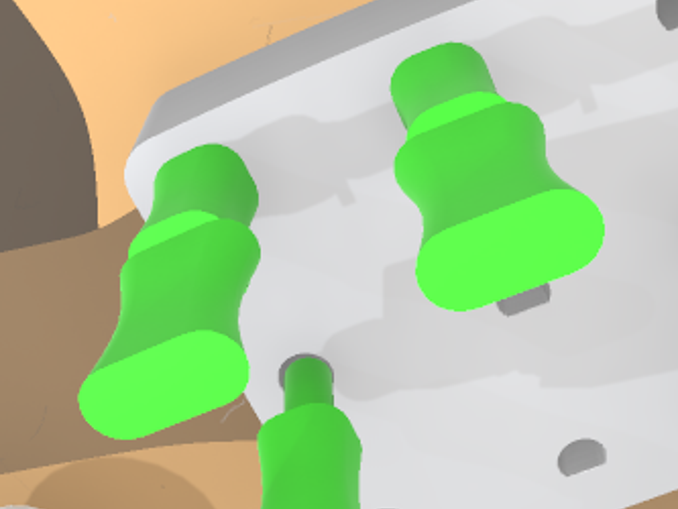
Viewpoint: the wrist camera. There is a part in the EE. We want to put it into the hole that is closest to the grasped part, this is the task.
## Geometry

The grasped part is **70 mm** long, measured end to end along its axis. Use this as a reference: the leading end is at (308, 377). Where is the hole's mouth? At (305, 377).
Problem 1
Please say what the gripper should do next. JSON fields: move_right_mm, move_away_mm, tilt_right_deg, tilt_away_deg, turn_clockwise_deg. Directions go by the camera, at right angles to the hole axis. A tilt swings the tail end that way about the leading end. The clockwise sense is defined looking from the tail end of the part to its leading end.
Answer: {"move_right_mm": -0.4, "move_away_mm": 0.2, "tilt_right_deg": -1, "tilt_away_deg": 0, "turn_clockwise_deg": 0}
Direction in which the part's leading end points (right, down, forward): [-0.02, -0.58, 0.81]
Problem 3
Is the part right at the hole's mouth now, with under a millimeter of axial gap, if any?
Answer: Yes
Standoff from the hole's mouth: 0 mm
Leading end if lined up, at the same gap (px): (305, 378)
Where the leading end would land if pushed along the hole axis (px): (308, 376)
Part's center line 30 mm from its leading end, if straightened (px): (308, 497)
